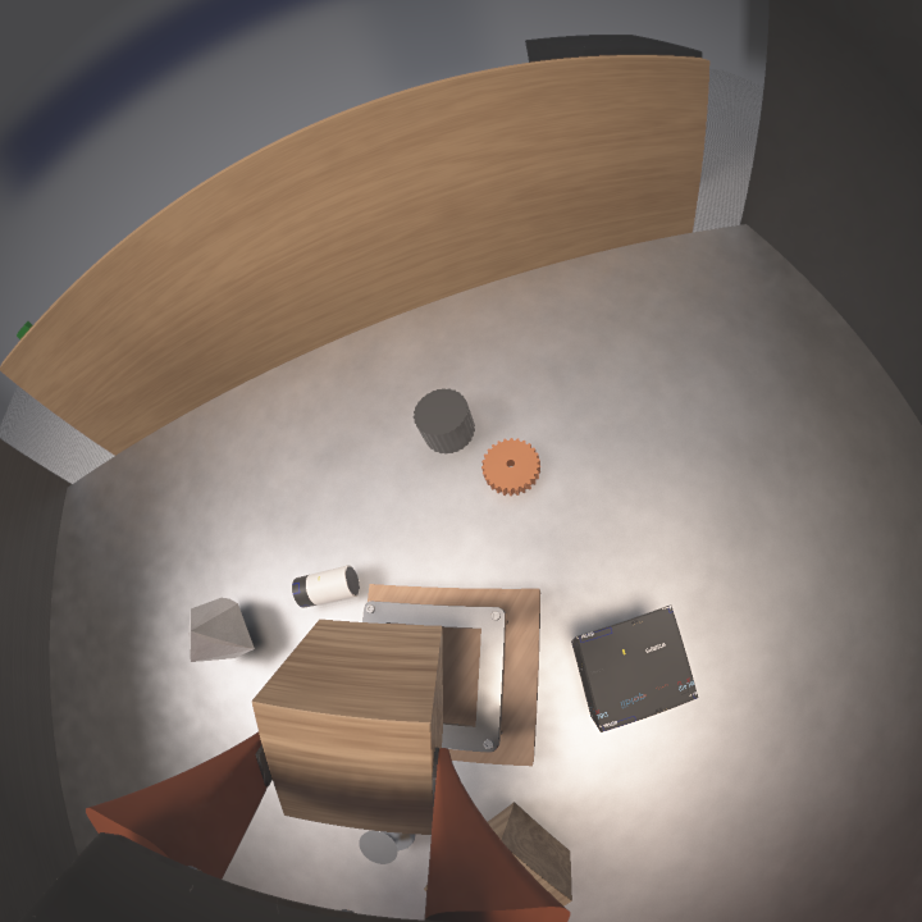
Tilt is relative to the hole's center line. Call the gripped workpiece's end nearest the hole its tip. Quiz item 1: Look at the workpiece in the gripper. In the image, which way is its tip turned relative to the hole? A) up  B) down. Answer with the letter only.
A

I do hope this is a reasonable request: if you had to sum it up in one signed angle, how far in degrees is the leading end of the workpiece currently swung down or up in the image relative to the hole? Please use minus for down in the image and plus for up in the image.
+30.3°

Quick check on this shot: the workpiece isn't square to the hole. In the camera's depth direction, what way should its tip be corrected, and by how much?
Toward the camera, 8.8°

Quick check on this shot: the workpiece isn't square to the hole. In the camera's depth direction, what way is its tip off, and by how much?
Away from the camera, 8.8°

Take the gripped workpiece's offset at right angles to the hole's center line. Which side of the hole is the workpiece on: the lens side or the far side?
the far side
